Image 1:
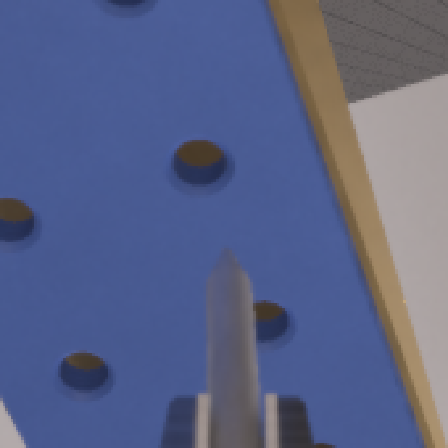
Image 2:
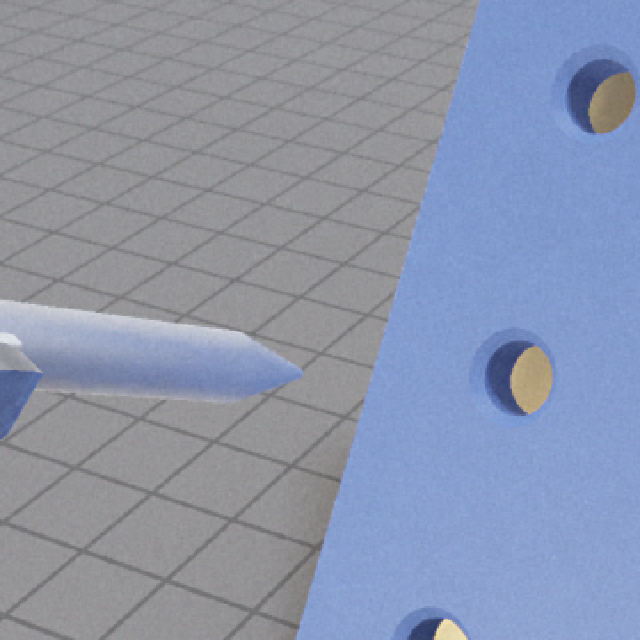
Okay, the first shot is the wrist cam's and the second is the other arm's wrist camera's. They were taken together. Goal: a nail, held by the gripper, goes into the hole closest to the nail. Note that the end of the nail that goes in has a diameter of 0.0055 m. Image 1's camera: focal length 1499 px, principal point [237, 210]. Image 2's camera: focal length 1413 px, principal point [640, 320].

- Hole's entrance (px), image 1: [199, 166]
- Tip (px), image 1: [226, 249]
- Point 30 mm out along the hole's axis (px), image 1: [196, 292]
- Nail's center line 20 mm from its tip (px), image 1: [231, 350]
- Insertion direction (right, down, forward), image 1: [-0.01, -0.52, 0.85]
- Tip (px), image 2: [299, 373]
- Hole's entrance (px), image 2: [512, 377]
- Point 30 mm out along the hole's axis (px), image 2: [325, 359]
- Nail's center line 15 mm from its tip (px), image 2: [165, 360]
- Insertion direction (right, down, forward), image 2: [0.40, 0.08, 0.91]
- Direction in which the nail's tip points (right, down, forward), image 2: [0.42, 0.10, 0.90]
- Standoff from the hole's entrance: 26.4 mm
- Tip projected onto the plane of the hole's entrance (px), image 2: [466, 386]
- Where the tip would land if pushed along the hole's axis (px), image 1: [225, 143]
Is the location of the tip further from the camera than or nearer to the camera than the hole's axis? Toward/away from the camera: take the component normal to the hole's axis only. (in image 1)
Nearer
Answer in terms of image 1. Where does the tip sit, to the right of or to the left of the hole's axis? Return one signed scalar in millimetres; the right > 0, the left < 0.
3.6
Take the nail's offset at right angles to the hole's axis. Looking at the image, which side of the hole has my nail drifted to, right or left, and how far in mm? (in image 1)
Right, 3.6 mm
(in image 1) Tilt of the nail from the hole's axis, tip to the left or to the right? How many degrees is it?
1 degree left
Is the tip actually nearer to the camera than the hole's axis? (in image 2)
No
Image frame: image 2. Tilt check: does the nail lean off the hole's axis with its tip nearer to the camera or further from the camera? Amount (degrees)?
1 degree nearer
